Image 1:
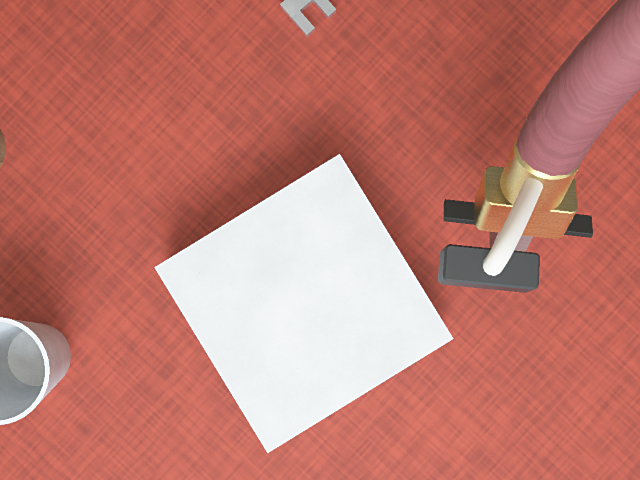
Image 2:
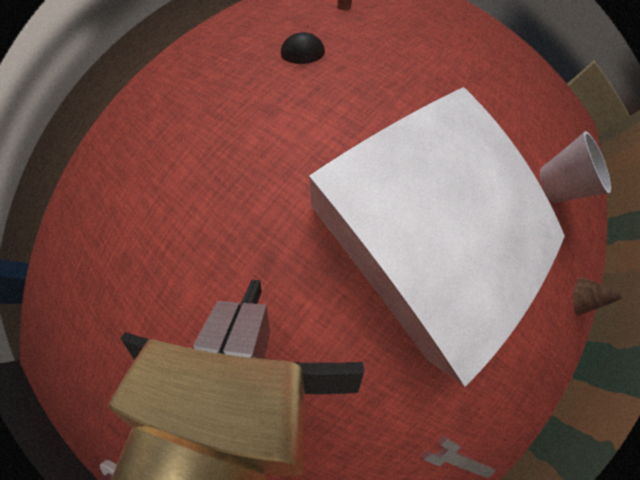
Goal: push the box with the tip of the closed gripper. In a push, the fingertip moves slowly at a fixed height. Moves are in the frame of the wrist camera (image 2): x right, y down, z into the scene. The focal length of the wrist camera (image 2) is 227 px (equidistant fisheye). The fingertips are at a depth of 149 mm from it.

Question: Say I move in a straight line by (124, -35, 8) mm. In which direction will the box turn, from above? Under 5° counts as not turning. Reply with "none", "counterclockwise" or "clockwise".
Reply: none

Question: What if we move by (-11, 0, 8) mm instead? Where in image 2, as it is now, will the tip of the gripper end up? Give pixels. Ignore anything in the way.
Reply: (245, 282)

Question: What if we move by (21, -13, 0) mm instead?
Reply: (286, 268)
